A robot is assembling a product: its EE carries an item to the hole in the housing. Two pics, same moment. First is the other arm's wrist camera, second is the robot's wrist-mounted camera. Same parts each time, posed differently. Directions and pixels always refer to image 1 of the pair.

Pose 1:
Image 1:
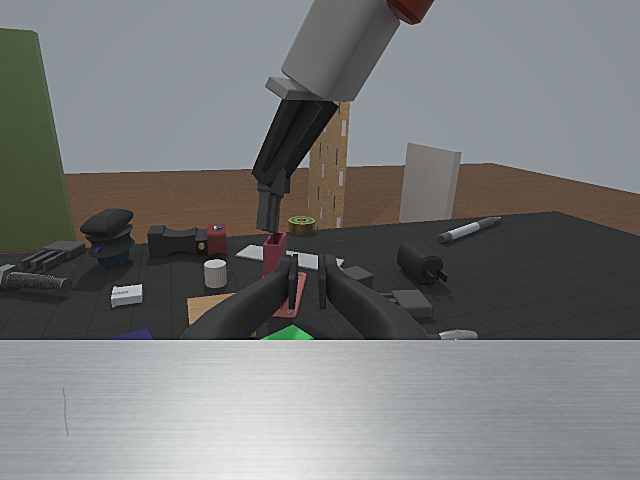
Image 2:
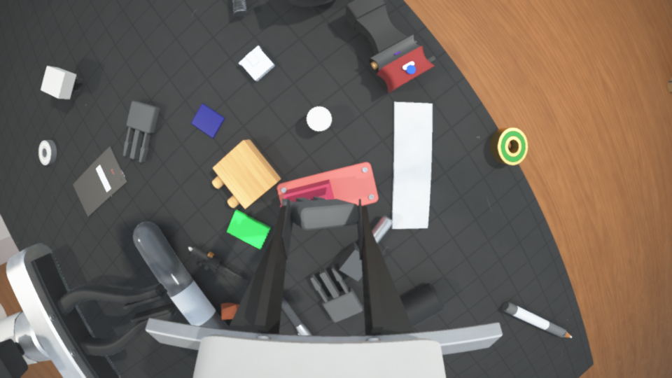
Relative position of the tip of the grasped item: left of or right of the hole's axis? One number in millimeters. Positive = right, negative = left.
-5.9
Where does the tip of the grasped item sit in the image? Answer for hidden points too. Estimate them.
(267, 231)
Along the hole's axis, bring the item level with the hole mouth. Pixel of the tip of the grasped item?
(267, 238)

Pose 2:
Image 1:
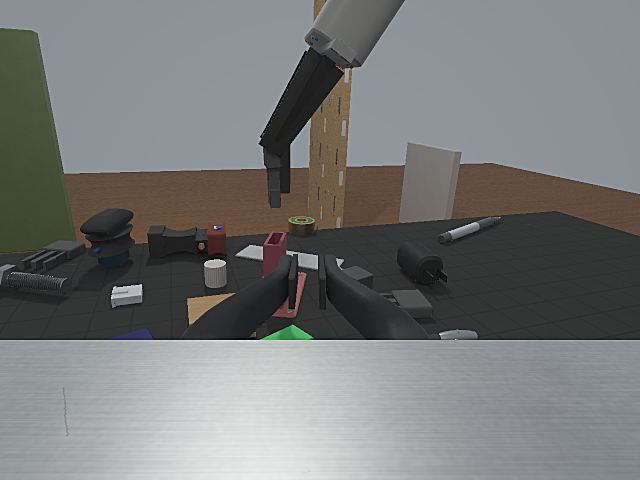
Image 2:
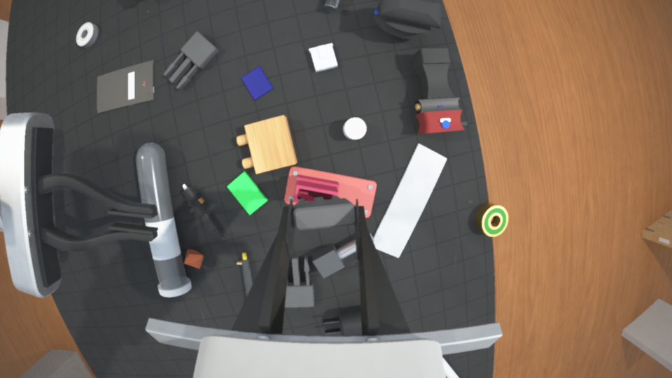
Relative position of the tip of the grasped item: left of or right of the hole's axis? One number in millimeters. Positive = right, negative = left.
-0.6
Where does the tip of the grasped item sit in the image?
(274, 205)
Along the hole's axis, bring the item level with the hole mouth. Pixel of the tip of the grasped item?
(274, 237)

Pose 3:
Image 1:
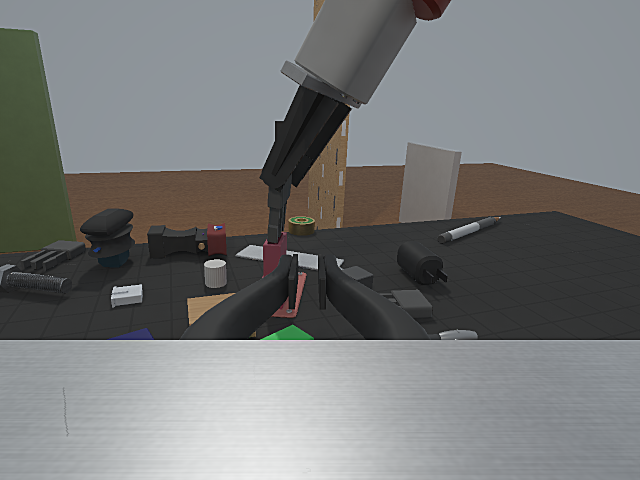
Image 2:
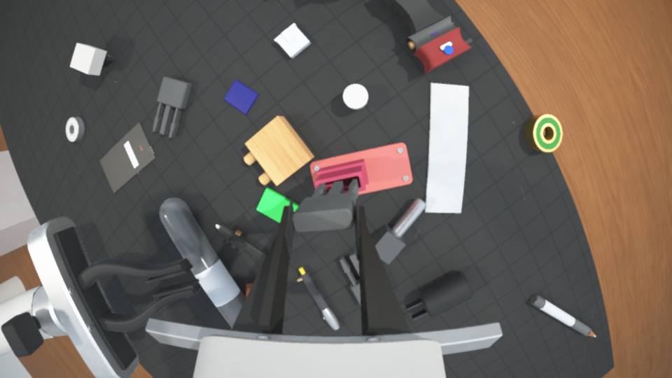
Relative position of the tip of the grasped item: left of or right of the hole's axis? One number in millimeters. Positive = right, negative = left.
+0.1
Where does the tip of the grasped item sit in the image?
(275, 235)
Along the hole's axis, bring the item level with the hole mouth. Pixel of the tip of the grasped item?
(275, 238)
